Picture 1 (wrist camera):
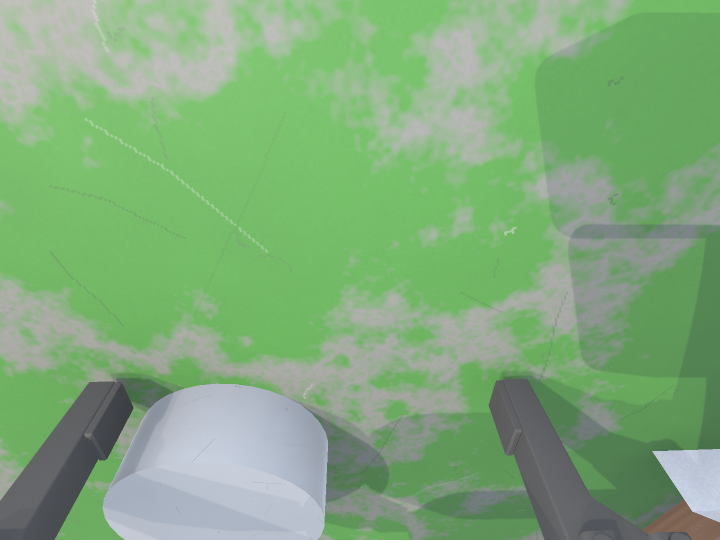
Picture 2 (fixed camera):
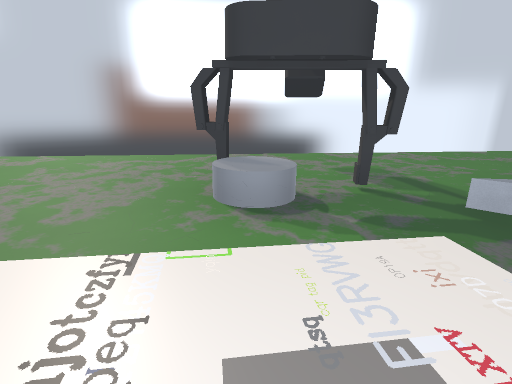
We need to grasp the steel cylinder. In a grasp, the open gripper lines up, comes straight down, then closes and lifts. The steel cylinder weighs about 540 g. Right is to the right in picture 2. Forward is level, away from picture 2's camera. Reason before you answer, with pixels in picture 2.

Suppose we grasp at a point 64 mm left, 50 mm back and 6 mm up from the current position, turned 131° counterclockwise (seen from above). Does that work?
Open fingertips: (176, 174) and (245, 210)
Their height above the table: 10 mm
Way in: clear.
Between the pads: nothing. They close 4 mm to the side of it.
Answer: No
